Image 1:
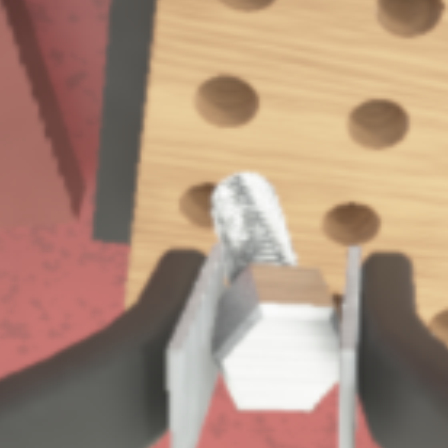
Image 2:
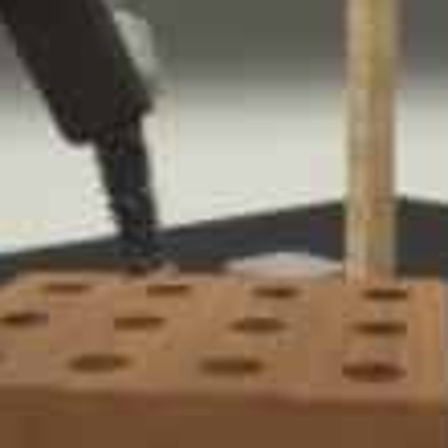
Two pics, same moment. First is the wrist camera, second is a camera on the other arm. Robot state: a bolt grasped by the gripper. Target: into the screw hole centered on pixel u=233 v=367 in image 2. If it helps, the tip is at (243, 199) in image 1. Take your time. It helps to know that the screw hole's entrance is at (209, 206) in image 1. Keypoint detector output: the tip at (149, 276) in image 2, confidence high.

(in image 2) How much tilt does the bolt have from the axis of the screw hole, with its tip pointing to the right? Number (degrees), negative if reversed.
10.7

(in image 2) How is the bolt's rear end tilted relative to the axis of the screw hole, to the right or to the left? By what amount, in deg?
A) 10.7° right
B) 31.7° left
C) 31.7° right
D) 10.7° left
D

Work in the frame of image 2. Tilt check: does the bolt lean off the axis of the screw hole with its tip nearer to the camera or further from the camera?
Nearer

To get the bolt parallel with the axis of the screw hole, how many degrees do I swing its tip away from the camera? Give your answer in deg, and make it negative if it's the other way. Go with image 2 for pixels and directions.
11.3

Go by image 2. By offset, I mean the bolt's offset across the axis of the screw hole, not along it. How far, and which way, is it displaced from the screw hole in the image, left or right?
12.9 mm left

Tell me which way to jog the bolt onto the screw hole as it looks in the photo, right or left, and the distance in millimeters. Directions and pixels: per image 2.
Right, 12.9 millimeters

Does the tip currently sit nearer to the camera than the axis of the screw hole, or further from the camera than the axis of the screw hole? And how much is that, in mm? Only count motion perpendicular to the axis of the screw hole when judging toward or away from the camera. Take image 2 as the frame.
Further, 7.4 mm

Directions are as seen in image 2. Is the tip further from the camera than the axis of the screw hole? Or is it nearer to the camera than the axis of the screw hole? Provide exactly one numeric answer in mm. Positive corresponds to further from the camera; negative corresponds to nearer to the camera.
7.4
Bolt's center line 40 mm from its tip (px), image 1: (285, 357)
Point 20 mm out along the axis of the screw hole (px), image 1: (200, 291)
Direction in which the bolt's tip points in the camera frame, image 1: [-0.24, -0.45, 0.86]
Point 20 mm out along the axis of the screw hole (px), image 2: (230, 243)
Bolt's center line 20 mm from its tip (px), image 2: (122, 155)
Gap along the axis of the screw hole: 13.5 mm
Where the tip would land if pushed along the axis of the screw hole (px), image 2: (152, 356)
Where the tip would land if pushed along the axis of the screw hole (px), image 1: (247, 144)
